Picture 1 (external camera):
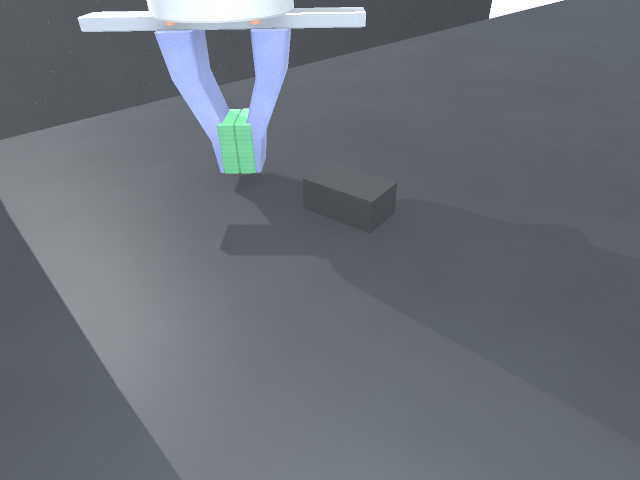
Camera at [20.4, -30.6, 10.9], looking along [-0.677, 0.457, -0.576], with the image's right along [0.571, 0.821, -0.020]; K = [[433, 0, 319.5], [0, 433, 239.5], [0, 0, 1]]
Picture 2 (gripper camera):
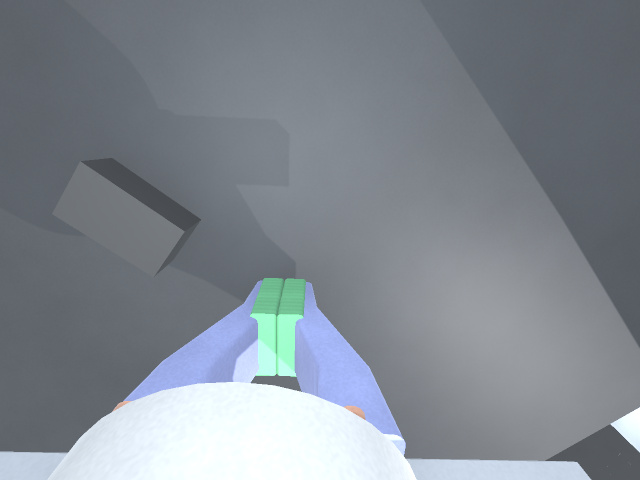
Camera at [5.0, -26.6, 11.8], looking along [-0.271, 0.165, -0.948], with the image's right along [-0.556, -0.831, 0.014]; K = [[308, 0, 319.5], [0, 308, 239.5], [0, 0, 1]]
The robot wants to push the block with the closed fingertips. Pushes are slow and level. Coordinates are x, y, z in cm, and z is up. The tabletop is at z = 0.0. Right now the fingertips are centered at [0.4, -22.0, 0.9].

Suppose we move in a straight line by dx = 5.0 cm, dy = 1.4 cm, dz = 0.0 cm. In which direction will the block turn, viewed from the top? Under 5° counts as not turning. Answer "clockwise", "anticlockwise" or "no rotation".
anticlockwise
